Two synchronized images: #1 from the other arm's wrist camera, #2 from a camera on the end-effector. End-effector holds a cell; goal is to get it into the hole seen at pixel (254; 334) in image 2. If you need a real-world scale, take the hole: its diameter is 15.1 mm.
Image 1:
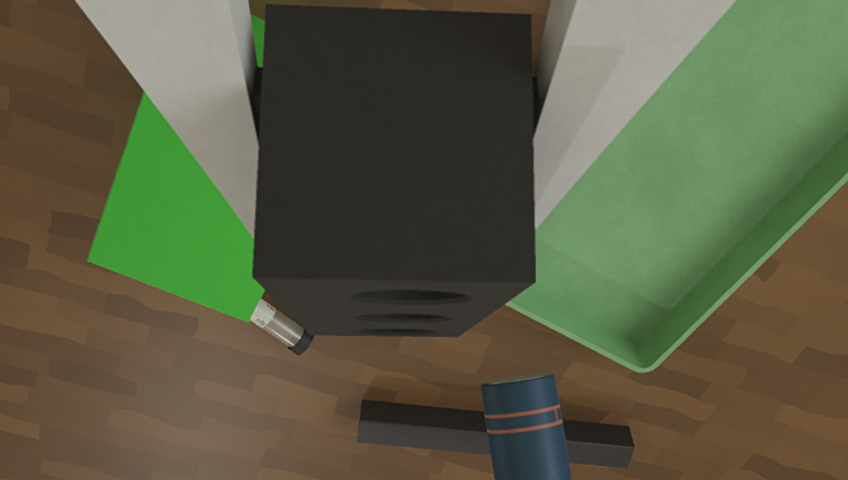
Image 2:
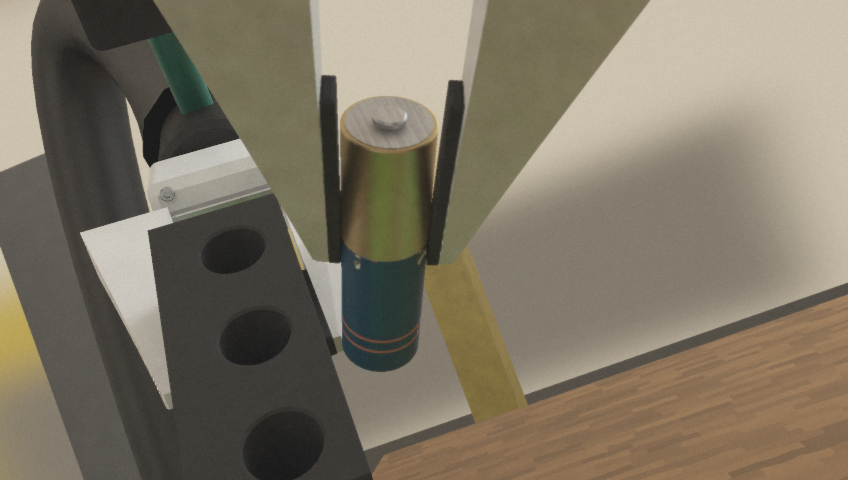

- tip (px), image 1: (516, 378)
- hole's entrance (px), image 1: (403, 318)
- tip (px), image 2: (380, 342)
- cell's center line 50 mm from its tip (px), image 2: (389, 121)
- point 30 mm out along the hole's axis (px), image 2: (214, 229)
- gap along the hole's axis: 9 mm
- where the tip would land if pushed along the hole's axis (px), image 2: (386, 371)
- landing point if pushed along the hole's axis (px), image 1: (516, 330)
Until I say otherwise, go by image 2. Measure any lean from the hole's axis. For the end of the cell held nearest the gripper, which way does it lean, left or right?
right
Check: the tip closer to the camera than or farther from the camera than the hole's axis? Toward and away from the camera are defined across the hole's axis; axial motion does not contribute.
closer
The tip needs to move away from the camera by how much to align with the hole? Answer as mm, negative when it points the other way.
20
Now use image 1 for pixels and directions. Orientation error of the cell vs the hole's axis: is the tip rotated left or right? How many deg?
left, 9°
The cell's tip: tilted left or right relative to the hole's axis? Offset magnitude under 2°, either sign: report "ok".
left
